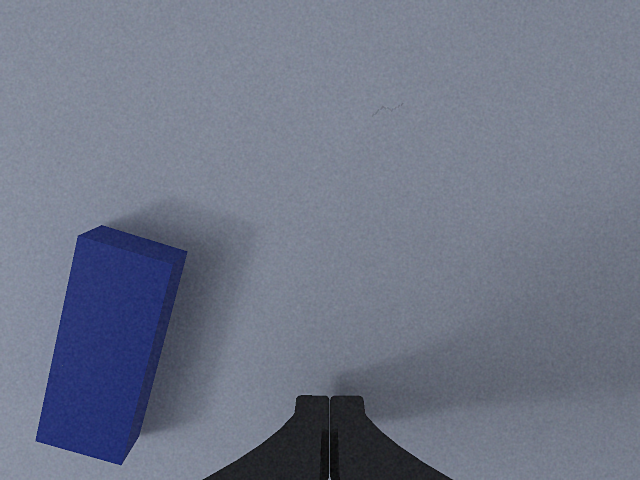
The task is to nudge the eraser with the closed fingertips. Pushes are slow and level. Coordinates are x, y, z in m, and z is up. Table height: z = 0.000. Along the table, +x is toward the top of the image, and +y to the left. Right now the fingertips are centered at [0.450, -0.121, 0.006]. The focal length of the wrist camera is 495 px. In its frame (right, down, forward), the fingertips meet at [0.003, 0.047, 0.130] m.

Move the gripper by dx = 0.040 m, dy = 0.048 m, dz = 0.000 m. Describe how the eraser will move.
It slides, and turns counterclockwise by about 35° (seen from above).
